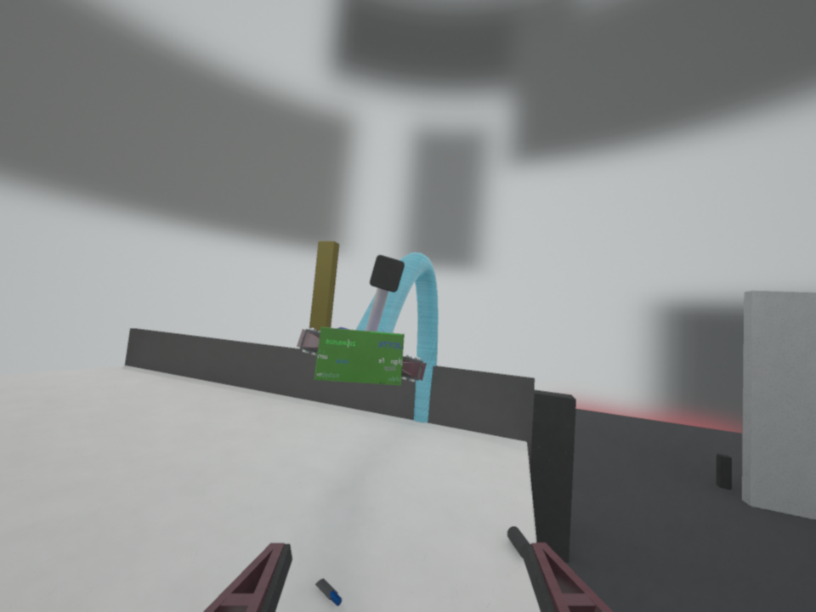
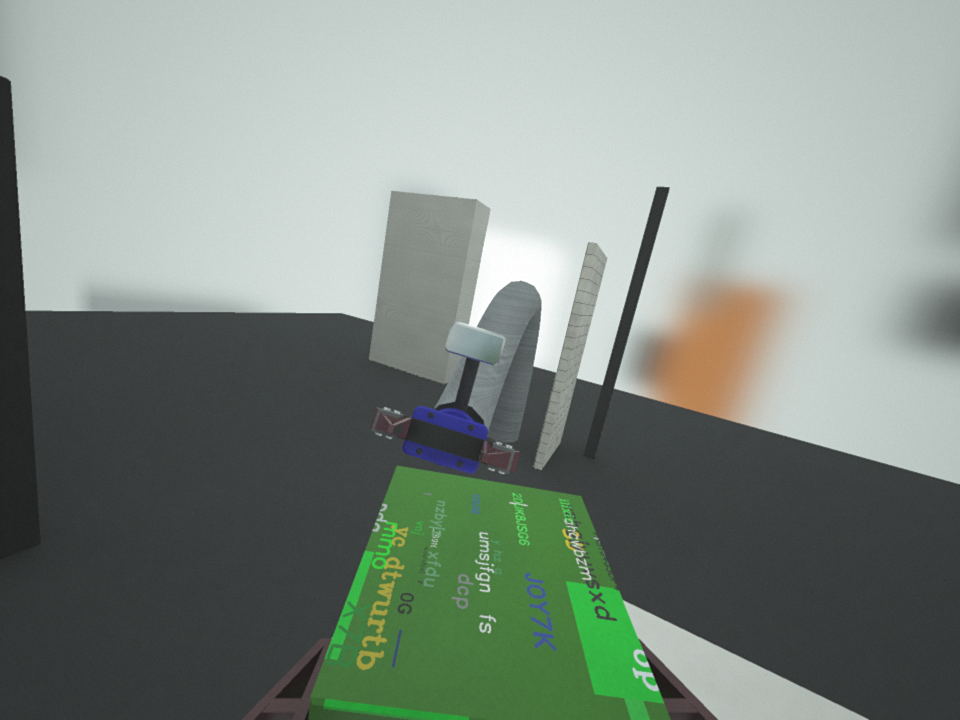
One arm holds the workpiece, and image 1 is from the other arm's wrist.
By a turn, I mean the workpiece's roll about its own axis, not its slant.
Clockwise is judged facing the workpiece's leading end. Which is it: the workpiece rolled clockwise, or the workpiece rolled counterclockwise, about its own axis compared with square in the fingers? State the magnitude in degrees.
Counterclockwise, 11°
